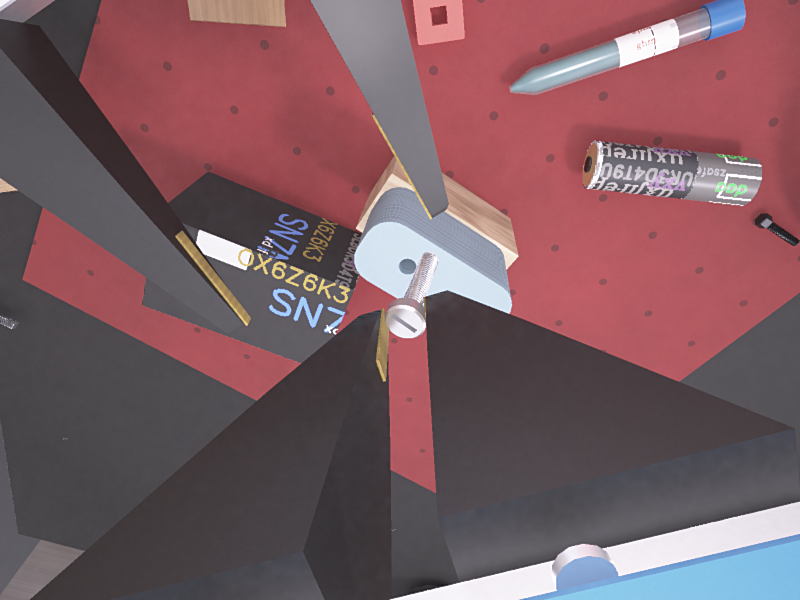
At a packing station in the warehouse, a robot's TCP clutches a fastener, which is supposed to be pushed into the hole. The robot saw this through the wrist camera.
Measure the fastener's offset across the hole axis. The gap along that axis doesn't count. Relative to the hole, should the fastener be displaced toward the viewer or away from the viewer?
Away from the viewer

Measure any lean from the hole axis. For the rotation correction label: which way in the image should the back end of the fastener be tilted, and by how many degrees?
Right, 9°

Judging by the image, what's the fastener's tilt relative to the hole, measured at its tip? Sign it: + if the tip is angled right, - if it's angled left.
9°

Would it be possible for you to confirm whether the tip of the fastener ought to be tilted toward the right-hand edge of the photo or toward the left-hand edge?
It ought to be tilted toward the left-hand edge.

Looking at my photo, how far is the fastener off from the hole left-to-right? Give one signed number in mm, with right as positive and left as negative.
+7 mm

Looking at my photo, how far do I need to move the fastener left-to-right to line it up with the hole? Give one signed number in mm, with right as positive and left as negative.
-7 mm

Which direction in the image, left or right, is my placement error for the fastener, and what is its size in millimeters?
Right, 7 mm

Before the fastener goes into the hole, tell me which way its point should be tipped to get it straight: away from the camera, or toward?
Away

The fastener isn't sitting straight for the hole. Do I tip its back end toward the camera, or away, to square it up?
Toward
